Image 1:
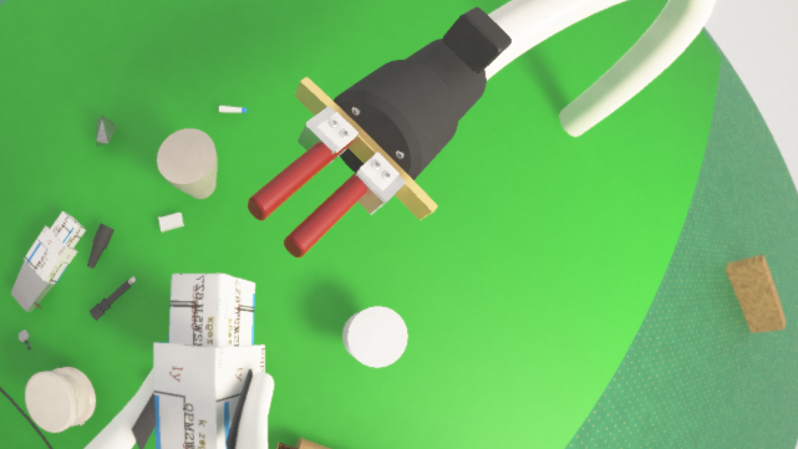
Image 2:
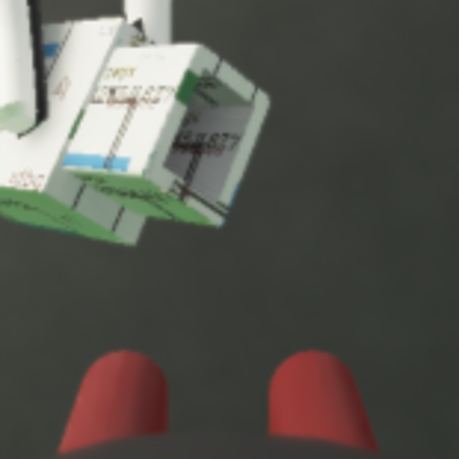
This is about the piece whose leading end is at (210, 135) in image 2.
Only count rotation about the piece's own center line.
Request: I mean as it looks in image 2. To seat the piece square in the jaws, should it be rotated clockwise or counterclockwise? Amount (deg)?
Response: Counterclockwise, 13°
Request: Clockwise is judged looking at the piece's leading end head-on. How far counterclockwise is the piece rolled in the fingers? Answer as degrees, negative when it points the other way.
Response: -13
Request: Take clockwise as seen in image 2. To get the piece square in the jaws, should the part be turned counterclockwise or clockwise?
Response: Counterclockwise
